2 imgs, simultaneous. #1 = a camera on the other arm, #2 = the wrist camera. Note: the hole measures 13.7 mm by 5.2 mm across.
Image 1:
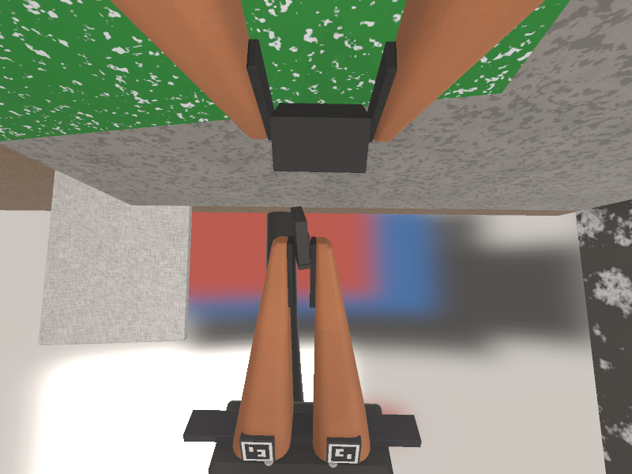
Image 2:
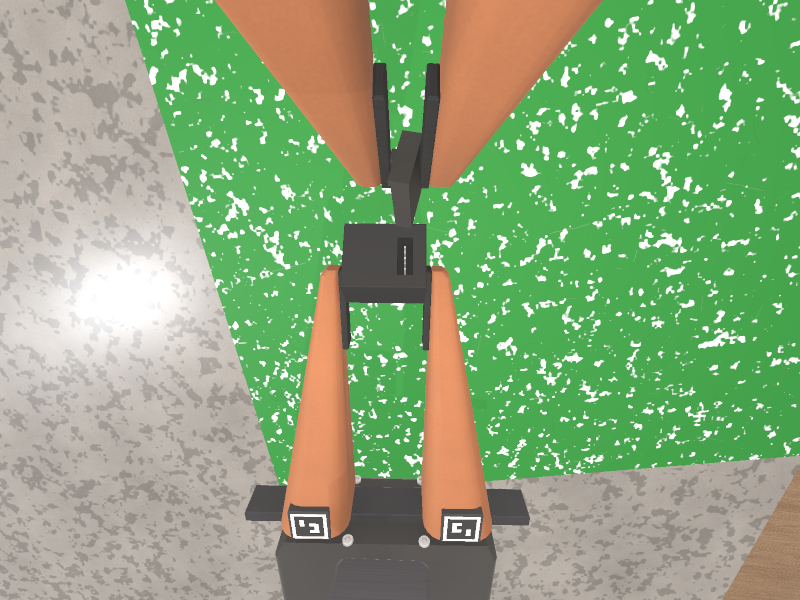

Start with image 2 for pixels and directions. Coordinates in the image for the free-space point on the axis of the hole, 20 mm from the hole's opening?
[405, 225]
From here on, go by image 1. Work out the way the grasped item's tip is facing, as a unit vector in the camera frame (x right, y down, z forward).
[-0.04, -0.85, -0.53]
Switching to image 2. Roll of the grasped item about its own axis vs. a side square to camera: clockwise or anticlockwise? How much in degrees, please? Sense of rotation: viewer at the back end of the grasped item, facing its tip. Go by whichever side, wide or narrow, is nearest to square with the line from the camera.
clockwise, 16.5°
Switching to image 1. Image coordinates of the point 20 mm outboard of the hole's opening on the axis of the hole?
[299, 213]
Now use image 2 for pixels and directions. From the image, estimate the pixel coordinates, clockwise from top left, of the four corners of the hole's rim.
[397, 237], [412, 237], [412, 274], [396, 274]
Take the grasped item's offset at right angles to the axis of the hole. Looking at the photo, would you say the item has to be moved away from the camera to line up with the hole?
No
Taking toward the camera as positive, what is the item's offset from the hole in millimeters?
-4 mm
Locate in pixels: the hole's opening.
[405, 255]
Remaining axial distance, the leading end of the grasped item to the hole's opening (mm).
22 mm
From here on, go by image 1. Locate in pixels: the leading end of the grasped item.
[298, 213]
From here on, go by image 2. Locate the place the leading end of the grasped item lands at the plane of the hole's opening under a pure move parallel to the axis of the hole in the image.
[407, 244]
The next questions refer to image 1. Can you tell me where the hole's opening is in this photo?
[299, 160]
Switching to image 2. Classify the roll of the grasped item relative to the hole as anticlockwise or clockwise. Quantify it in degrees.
clockwise, 12.7°
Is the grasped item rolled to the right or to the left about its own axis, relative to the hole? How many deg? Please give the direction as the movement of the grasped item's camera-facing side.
left, 12.7°
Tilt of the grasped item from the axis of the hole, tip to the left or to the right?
right
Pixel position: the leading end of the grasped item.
[408, 207]
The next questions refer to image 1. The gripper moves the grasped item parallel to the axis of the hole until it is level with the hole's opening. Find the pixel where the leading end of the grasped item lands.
[297, 156]
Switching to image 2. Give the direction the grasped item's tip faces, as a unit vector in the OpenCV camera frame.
[0.06, 0.33, 0.94]
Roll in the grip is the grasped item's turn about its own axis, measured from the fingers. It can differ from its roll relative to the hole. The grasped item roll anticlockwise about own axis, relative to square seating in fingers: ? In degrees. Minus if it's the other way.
-12.7
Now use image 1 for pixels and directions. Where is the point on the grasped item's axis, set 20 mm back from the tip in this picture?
[301, 256]
